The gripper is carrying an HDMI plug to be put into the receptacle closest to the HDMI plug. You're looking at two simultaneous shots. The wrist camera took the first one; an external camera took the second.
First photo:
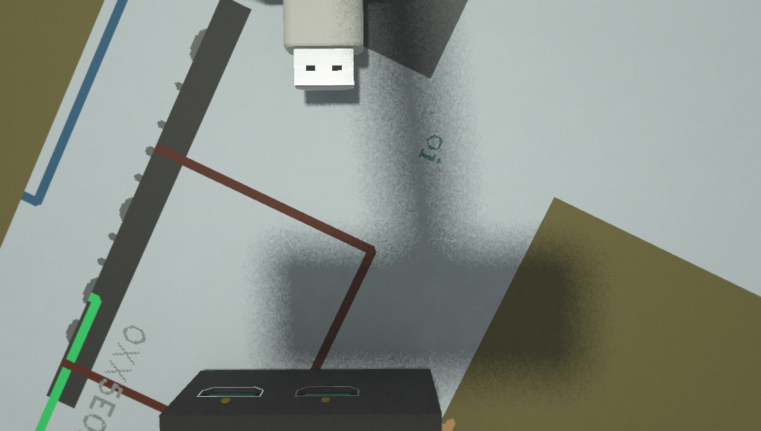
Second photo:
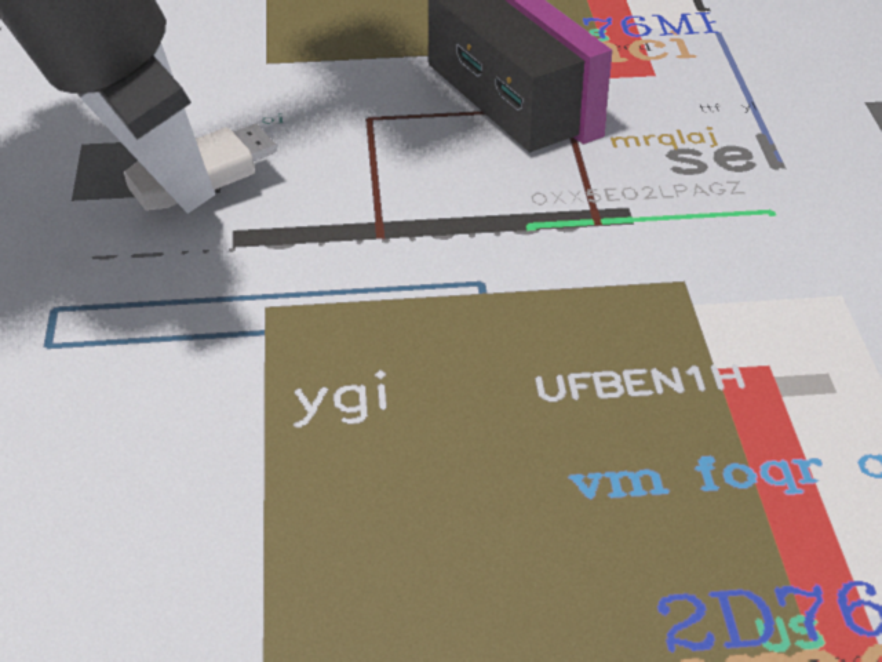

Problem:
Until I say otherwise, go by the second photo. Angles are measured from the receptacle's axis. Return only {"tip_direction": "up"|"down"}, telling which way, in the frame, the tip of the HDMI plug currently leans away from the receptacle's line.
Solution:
{"tip_direction": "up"}
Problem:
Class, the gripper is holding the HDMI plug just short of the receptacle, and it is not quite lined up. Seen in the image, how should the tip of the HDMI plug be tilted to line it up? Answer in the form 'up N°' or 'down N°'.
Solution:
down 3°
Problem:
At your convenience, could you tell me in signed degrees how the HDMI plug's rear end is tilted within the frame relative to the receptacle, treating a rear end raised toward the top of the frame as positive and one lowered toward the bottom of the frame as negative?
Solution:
-3°
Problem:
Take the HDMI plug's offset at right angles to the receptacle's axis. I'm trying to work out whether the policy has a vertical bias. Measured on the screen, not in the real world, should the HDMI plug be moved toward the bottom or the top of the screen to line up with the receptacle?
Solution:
Top
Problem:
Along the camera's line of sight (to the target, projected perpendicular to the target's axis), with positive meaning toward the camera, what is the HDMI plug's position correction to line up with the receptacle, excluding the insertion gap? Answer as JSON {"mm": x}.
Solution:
{"mm": 2.7}
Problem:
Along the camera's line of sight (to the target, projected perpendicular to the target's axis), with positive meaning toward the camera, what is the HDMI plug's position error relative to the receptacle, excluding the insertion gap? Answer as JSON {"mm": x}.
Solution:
{"mm": -2.7}
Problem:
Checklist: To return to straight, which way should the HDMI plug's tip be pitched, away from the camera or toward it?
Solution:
The tip should be pitched 2° away from the camera.
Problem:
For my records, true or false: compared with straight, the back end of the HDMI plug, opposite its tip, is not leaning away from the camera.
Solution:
False
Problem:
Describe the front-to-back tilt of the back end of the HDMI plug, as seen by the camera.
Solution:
Leaning away from the camera
